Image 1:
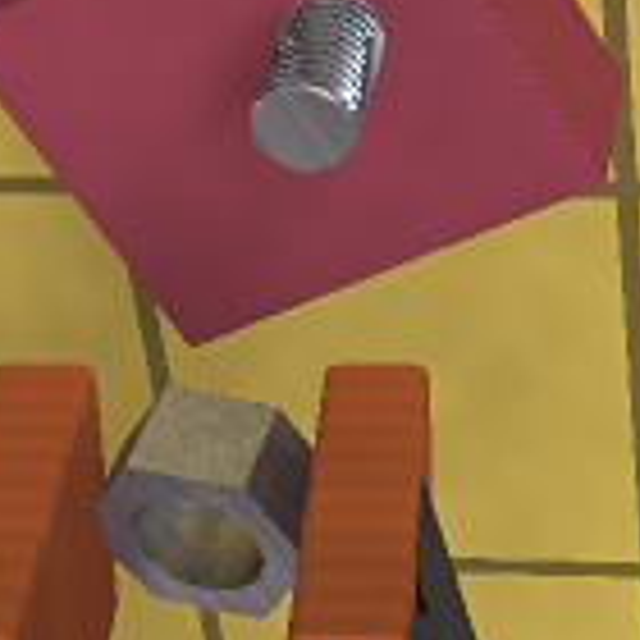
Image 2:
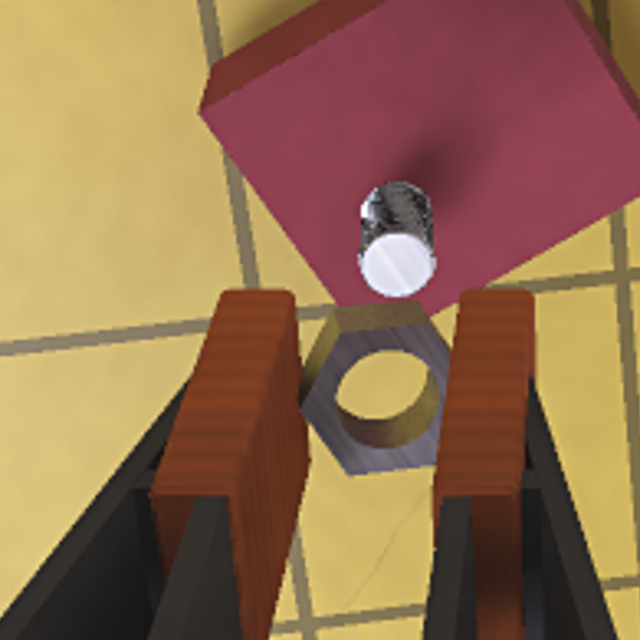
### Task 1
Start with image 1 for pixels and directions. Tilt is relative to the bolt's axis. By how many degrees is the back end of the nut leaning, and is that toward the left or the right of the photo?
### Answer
5.1°, toward the left.
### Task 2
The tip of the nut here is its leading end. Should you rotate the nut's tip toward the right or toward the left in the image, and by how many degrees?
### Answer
Toward the left, 5.1°
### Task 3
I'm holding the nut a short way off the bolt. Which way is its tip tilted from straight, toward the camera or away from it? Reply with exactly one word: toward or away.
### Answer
toward
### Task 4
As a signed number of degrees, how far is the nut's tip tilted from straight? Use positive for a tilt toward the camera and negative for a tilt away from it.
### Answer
+10.4°
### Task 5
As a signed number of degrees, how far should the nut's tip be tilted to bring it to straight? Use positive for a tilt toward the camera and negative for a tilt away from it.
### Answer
-10.4°
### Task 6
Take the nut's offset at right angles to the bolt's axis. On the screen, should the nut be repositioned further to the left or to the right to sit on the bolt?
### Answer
It should be repositioned further to the left.
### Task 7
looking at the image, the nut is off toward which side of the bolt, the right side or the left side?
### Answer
the right side
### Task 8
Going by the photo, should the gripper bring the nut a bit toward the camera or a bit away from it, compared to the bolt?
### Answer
A bit toward the camera, 3.8 mm.
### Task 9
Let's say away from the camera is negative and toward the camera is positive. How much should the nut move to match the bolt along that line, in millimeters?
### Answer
+3.8 mm
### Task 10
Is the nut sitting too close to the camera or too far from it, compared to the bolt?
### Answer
Too far
